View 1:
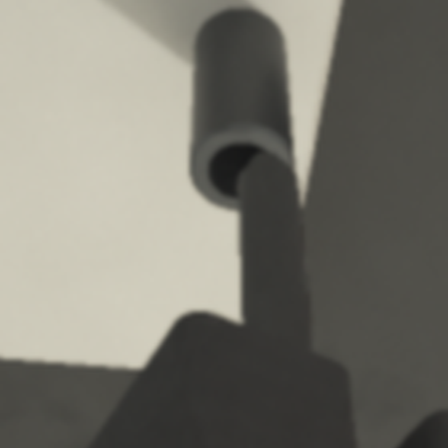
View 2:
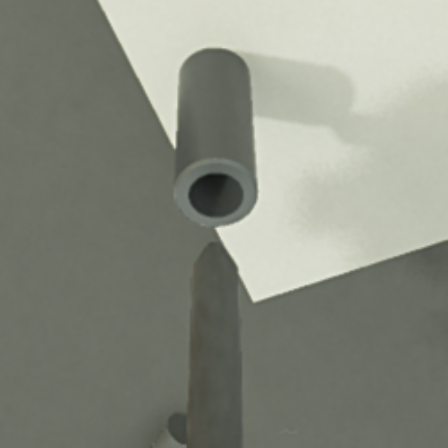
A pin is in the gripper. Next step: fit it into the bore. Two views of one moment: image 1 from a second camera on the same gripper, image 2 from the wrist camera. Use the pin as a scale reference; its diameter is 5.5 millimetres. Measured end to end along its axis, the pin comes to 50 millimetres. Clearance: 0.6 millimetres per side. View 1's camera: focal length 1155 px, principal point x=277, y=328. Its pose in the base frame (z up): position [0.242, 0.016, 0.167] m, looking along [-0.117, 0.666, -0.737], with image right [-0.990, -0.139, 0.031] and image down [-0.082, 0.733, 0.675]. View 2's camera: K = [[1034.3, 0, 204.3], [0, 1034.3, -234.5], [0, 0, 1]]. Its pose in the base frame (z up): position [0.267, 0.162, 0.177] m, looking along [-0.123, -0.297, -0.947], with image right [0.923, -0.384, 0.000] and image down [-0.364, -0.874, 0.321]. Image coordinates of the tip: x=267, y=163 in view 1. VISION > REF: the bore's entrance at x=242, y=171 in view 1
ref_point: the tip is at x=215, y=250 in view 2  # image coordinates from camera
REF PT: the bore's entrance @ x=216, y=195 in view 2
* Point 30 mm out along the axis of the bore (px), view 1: x=245, y=395
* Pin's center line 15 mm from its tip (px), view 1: x=273, y=268
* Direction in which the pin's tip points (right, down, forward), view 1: [-0.04, -0.68, 0.73]
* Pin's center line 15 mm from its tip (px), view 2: x=215, y=359
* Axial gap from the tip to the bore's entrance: 4 mm
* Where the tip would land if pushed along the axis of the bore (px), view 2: x=215, y=224
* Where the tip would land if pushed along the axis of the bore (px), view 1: x=266, y=138

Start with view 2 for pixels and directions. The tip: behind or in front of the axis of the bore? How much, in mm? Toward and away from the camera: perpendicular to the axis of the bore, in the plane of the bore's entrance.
4 mm behind

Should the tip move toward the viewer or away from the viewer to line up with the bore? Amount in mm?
4 mm toward
